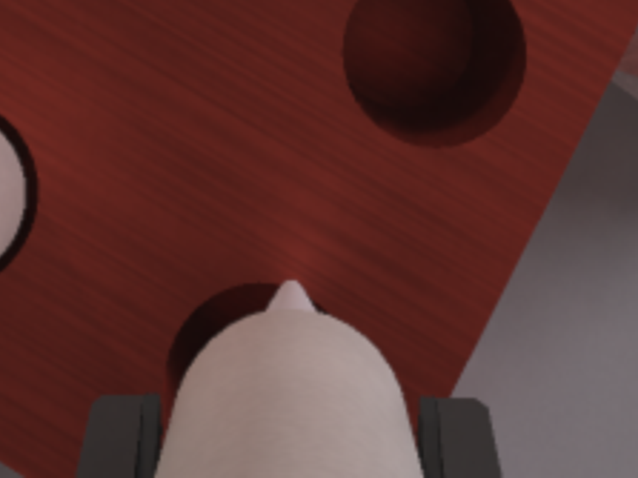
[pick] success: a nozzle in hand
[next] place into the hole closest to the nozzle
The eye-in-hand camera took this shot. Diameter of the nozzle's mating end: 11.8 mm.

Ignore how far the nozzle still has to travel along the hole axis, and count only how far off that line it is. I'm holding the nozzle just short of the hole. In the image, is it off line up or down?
up
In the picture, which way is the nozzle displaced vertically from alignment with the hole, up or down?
Up
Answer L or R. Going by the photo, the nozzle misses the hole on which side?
R
